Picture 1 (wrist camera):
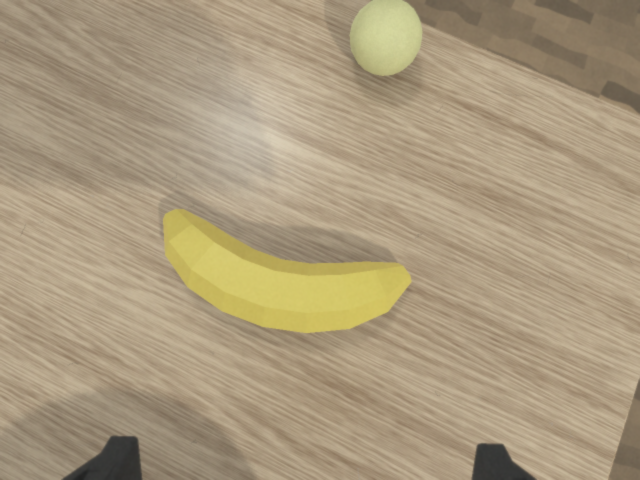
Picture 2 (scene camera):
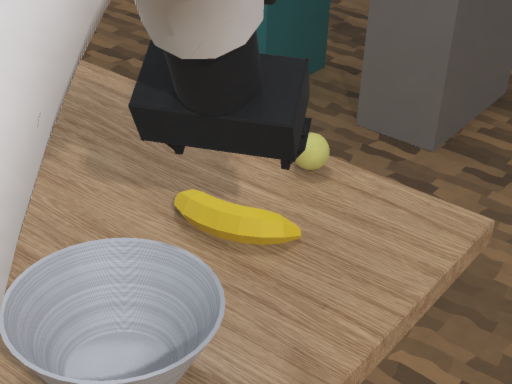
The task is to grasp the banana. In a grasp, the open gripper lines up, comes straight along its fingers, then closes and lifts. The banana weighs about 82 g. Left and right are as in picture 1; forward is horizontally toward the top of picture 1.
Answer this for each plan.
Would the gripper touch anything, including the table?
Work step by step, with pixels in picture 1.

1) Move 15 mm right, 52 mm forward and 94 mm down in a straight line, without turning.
Path of the gripper's tip: (307, 464) to (340, 295)
Height above the table: 122 mm to 28 mm
After 104 mm, a finger hits the banana at (250, 301).
Answer: Yes.
